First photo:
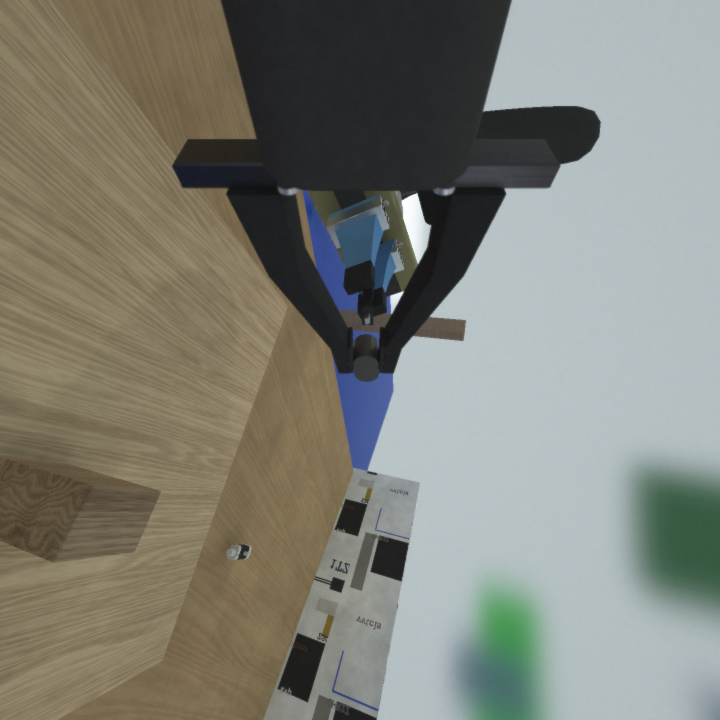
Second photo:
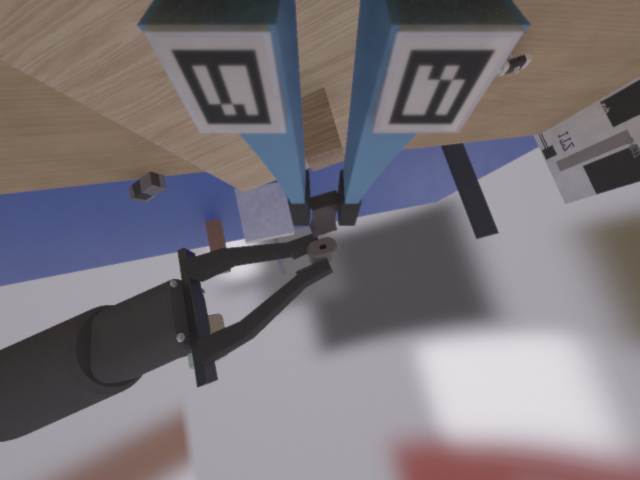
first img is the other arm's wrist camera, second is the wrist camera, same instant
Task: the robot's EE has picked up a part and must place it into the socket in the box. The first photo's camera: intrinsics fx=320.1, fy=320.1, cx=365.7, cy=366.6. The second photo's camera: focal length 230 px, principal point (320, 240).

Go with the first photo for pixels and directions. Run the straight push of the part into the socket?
Yes. It's lined up and straight, so slide it straight in.
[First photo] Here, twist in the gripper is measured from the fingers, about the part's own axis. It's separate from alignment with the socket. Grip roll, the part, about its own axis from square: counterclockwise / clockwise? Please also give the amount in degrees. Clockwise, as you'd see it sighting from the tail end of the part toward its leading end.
Can't tell exactly from this view: somewhere between 9 degrees counterclockwise and 43 degrees counterclockwise. A closer look or another angle would help.
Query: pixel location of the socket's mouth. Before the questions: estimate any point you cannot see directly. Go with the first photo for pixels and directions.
(367, 346)
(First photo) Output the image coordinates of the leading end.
(367, 321)
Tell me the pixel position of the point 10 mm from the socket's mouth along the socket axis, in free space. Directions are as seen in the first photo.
(367, 333)
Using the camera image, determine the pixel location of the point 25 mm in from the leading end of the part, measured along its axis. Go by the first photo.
(367, 294)
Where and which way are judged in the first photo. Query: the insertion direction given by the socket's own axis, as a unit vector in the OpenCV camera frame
[-0.01, 0.75, -0.66]
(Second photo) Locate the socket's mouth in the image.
(322, 246)
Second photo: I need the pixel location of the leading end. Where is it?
(323, 232)
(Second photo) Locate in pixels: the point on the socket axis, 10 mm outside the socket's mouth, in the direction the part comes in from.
(323, 239)
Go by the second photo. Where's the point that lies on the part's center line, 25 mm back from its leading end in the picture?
(324, 206)
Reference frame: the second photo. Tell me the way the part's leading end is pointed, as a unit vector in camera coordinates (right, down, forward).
[0.00, 0.43, 0.90]
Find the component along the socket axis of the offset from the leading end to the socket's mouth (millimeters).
20 mm
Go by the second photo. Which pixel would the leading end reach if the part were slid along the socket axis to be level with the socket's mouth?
(322, 246)
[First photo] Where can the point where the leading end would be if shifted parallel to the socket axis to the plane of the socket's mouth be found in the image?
(367, 346)
